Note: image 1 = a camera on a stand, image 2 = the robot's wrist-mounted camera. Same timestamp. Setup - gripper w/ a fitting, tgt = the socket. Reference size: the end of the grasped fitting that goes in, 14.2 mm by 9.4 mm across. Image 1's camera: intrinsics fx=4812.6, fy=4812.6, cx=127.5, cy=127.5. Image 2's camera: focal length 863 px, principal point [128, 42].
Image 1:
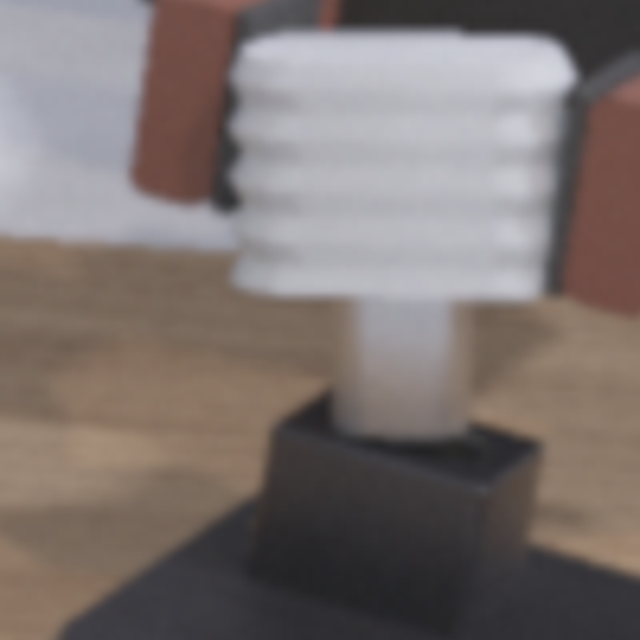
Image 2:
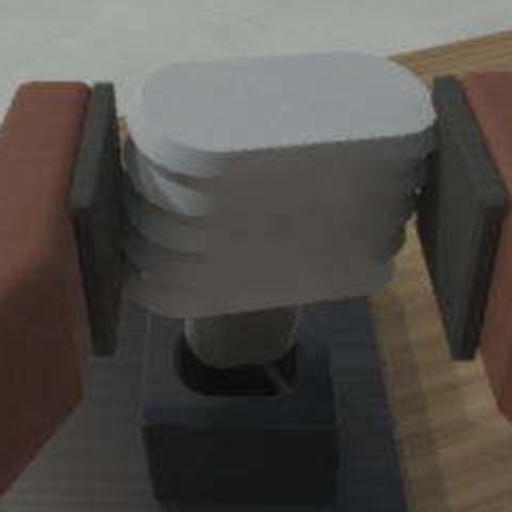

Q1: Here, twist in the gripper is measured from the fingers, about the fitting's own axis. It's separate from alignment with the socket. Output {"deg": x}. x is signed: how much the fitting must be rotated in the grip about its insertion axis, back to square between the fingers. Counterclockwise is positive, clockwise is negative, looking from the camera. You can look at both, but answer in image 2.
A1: {"deg": -17}
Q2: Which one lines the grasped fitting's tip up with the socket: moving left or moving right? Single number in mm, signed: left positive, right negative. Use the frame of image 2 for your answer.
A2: +0.3
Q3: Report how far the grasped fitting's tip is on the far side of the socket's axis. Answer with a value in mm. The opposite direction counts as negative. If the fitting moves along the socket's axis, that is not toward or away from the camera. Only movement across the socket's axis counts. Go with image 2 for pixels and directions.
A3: +2.5
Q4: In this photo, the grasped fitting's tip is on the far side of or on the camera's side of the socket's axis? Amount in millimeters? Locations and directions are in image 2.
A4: Far side, 2.5 mm
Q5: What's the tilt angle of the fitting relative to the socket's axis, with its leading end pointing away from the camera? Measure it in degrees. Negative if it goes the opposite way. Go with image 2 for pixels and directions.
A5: +1
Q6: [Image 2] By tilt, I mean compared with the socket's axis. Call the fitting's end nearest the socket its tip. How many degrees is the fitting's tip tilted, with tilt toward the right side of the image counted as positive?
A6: -10°
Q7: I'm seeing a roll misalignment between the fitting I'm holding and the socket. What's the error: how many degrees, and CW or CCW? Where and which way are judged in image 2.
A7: 17° CCW
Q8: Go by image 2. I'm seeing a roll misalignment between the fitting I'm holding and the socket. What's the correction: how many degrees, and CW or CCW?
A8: 17° CW
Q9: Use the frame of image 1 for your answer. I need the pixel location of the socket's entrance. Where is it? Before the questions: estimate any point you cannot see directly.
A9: [409, 432]
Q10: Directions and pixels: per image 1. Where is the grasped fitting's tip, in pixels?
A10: [401, 425]
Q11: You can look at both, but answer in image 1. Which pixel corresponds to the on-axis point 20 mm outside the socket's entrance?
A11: [442, 252]
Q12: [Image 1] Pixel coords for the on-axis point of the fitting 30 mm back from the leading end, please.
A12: [401, 143]
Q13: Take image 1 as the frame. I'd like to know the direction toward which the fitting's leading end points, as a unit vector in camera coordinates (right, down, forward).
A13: [0.01, 0.98, 0.20]
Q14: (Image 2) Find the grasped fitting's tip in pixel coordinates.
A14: [238, 335]
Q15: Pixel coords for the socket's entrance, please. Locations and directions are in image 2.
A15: [236, 358]
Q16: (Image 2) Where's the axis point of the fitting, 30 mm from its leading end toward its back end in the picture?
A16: [274, 165]
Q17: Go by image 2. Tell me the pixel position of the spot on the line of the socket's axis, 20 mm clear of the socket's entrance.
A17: [229, 249]
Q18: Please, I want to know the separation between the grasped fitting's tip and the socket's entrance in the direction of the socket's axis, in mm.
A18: 1.4 mm
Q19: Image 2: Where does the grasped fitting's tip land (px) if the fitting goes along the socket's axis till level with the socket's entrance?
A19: [238, 342]
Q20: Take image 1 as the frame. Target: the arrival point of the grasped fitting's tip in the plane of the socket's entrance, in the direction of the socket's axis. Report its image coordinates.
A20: [399, 438]
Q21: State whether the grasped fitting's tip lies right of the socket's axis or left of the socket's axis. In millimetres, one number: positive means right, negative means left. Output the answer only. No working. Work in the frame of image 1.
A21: -1.0
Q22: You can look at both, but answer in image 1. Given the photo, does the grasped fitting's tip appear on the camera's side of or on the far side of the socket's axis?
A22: Camera's side
